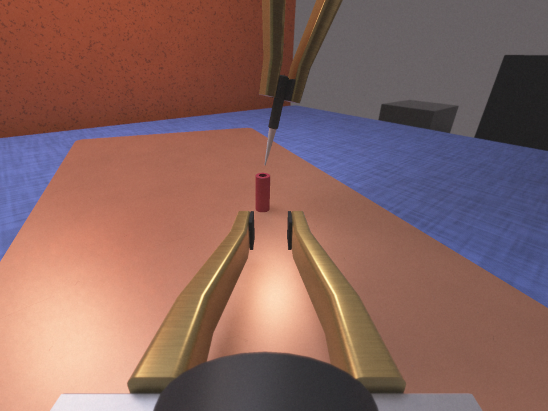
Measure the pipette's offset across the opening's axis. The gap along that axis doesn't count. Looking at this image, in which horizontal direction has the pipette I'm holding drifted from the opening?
To the right.
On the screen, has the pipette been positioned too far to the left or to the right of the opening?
It has been positioned too far to the right.
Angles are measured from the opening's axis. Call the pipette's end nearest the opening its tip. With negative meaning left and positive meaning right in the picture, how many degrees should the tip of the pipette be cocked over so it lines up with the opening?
11°
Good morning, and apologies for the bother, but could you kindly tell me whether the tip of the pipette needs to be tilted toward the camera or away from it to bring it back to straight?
Away
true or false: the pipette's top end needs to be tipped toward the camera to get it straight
true
